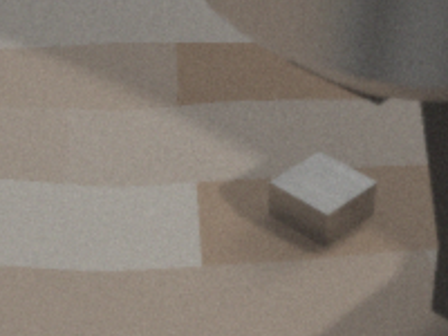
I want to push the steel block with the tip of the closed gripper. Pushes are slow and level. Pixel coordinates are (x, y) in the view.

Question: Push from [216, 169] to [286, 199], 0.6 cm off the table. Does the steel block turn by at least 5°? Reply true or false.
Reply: true
